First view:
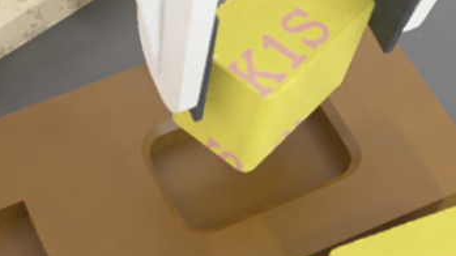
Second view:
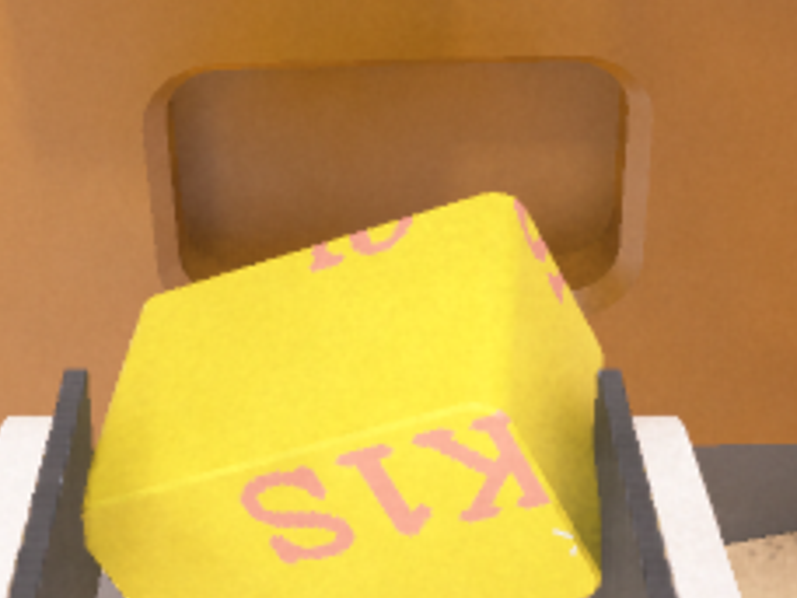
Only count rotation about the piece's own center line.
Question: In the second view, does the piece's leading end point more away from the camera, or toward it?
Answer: Away
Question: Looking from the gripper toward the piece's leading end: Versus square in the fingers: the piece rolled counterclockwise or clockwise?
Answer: Counterclockwise
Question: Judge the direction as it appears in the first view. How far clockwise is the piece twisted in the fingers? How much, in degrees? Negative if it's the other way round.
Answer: -27
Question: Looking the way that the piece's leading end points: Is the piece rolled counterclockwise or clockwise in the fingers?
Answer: Counterclockwise
